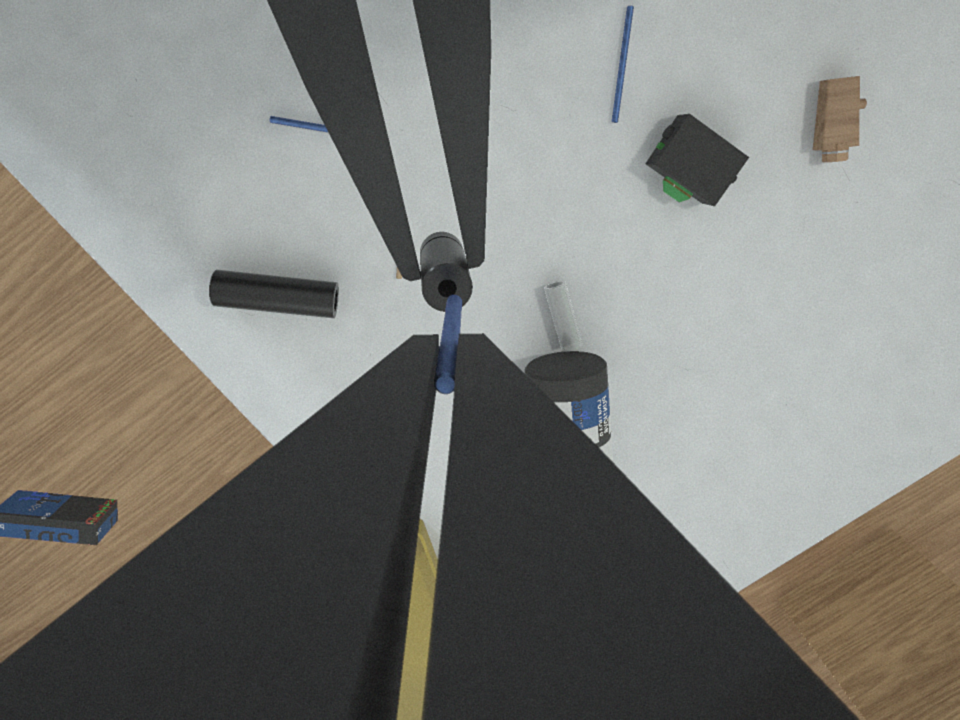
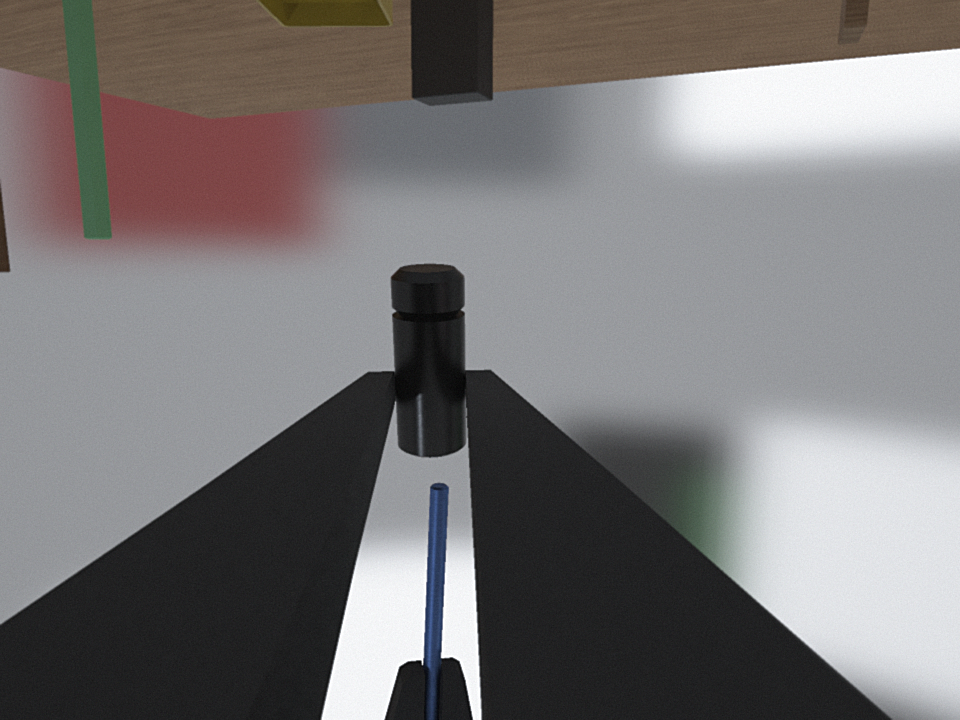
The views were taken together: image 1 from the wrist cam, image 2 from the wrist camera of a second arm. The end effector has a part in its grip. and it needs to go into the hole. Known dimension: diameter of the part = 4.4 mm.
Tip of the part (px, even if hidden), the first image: (454, 301)
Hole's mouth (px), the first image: (447, 288)
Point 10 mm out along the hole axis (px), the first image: (449, 300)
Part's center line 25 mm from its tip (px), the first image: (452, 324)
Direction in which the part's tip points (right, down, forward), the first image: [-0.02, -0.31, 0.95]
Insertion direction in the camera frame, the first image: [-0.10, -0.42, 0.90]
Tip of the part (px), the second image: (439, 485)
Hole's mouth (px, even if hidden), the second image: (432, 443)
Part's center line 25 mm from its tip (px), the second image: (435, 586)
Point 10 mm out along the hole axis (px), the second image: (433, 483)
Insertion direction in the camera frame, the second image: [0.00, -0.96, -0.29]
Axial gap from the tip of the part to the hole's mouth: 10.7 mm
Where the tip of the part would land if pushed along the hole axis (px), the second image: (438, 442)
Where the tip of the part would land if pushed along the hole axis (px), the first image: (452, 289)

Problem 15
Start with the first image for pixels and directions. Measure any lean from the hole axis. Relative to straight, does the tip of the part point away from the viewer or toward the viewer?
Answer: away

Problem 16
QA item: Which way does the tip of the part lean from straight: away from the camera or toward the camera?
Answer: The tip leans 7.9° away from the camera.

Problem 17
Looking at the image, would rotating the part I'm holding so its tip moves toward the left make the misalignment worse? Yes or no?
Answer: No

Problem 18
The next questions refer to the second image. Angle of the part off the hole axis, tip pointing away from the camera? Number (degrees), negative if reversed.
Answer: 7.9

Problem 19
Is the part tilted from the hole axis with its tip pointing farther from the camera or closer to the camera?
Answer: Farther

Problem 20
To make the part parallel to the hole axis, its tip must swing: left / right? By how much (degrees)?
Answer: 3.7 deg left

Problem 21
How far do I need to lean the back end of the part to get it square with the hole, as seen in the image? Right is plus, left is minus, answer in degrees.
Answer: 3.7°
